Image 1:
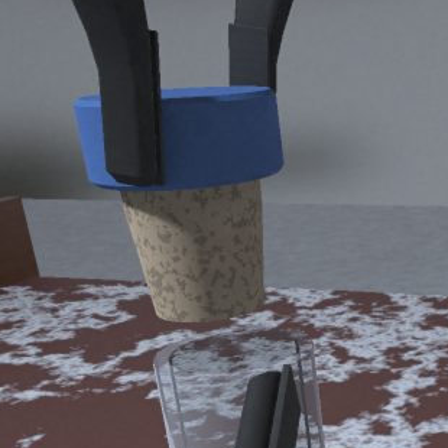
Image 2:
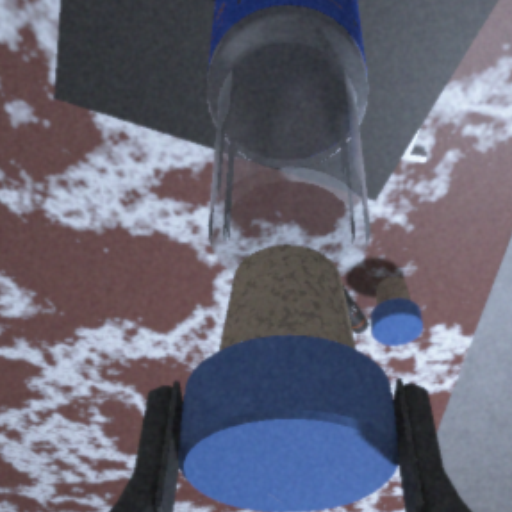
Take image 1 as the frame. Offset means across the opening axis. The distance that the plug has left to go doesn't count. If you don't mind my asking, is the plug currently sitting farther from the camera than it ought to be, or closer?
farther
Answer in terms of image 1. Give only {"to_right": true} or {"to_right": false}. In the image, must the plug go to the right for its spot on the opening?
{"to_right": true}
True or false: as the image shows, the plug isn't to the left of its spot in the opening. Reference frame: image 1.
False
